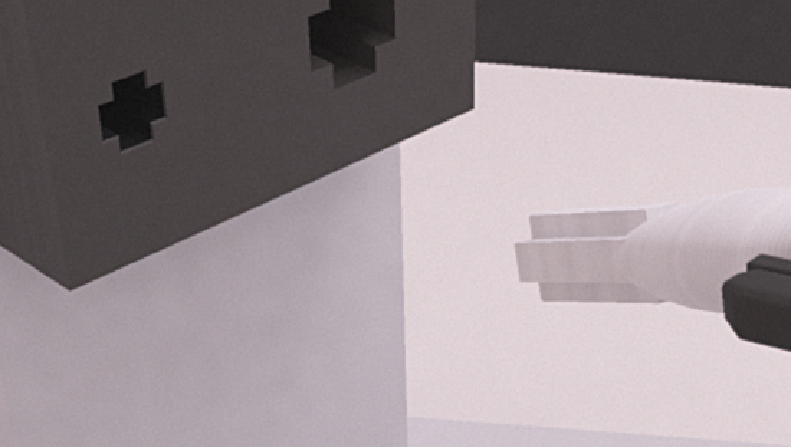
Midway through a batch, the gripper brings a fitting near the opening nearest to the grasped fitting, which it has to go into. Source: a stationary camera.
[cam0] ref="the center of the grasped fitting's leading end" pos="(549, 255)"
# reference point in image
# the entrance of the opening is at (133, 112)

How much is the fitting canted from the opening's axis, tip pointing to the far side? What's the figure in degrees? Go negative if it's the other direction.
+22
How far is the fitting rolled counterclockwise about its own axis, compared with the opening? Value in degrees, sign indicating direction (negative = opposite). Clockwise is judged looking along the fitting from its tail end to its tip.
-10
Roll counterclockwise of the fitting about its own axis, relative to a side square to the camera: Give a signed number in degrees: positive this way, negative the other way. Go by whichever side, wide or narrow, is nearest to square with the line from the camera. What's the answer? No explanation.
+9
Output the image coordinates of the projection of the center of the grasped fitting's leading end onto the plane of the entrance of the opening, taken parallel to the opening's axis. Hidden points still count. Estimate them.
(128, 47)
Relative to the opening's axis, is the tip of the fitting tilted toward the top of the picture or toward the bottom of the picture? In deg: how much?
15° down
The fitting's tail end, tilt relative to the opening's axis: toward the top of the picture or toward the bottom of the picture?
Up
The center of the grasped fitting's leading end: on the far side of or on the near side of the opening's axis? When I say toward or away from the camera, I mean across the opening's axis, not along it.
Near side
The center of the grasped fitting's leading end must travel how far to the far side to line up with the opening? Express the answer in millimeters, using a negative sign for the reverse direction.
+5
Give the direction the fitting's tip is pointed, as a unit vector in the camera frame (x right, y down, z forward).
[-0.58, -0.03, 0.82]
